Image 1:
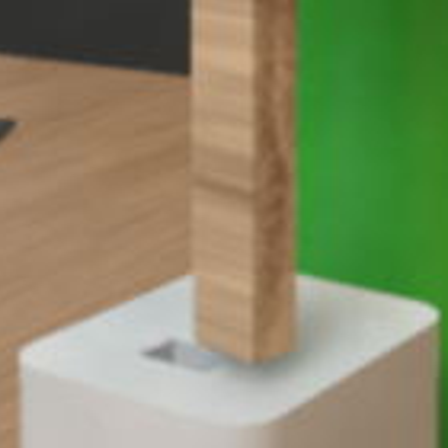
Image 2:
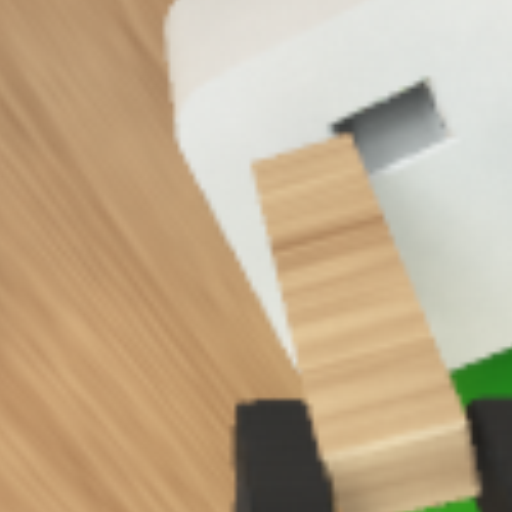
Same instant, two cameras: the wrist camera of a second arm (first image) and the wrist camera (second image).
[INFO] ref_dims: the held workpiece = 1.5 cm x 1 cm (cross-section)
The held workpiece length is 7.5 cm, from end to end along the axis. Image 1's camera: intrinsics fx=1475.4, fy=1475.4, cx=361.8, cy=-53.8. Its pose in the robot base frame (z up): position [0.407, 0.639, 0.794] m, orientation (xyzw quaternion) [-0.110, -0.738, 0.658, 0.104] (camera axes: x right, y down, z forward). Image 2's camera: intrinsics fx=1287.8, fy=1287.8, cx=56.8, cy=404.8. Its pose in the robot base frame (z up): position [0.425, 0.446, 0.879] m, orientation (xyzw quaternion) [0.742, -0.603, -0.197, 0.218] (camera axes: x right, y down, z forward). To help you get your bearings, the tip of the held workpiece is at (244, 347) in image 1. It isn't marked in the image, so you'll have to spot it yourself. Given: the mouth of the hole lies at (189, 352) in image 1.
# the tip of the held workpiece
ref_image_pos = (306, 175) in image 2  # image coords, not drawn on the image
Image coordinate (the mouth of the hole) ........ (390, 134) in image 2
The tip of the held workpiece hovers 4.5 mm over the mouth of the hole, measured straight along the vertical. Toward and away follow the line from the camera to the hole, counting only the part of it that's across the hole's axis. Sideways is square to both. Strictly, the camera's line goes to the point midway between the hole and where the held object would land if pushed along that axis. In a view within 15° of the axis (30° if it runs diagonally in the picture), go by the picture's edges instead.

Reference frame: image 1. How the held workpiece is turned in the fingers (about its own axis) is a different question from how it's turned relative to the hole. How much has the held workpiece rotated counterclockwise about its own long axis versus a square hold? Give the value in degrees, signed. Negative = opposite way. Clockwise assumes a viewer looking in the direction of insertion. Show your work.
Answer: Across its leading end, its midline runs from (225, 354) to (262, 340)
Square in the fingers, that would run from (220, 352) to (266, 342)
So it's rolled about 17° counterclockwise
Answer: 17
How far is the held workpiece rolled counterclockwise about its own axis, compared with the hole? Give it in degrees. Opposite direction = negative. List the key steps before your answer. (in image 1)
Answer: Across its leading end, its midline runs from (225, 354) to (262, 340)
Matched to the hole, that would run from (228, 355) to (259, 339)
So it's rolled about 10° clockwise
Answer: -10
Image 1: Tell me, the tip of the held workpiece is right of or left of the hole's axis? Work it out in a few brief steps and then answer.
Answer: Leading end at (244, 347), hole at (189, 352)
Gap along the axis ≈ 4.5 mm
Pushed straight in, it lands at (244, 372)
Its miss has a component of 54.8 px right
Scale that way ≈ 5.72 px/mm
Offset = 54.8 / 5.72 = 9.6 mm
Answer: Right
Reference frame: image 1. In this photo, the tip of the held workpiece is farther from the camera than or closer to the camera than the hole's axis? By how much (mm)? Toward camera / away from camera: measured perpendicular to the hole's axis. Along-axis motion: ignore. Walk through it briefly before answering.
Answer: Image 1: leading end at (244, 347), hole at (189, 352)
Image 2: leading end at (306, 175), hole at (390, 134)
Let g be the gap along the axis, d the offset away from image 1's camera, and s the offset to the right in image 1
s ≈ 9.6 mm
In image 1 it looks 0.5 mm out along the axis: 0.93 g + 0.37 d - 0.01 s = 0.5
In image 2 it looks -13.5 mm across the axis (right is positive): 0.59 d - 0.81 s = -13.5
Solving: g = 4.5 mm, d = -9.7 mm
Answer: 9.7 mm closer
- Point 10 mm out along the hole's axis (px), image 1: (188, 298)
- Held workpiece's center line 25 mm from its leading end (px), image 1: (244, 206)
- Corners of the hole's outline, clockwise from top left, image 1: (137, 352), (174, 334), (240, 352), (204, 371)
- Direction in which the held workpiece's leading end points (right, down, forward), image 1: [-0.01, 0.99, 0.11]
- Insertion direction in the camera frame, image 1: [-0.01, 0.99, 0.11]
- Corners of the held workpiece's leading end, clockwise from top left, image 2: (255, 163), (345, 136), (357, 188), (269, 214)
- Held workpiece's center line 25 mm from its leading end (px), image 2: (330, 252)
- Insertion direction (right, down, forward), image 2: [0.03, -0.56, 0.83]
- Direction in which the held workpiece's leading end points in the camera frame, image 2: [0.03, -0.56, 0.83]
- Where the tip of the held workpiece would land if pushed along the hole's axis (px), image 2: (302, 163)
